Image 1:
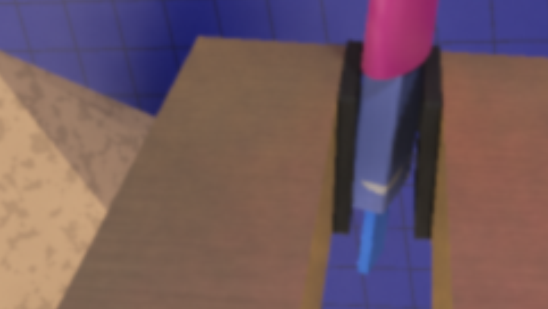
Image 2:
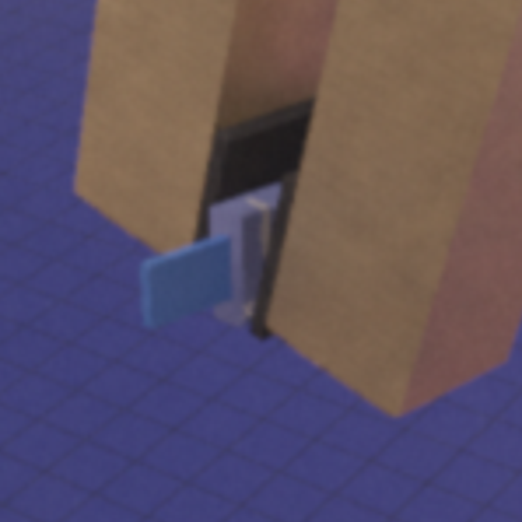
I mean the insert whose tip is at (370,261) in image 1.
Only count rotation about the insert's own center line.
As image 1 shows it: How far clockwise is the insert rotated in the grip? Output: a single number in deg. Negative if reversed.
16
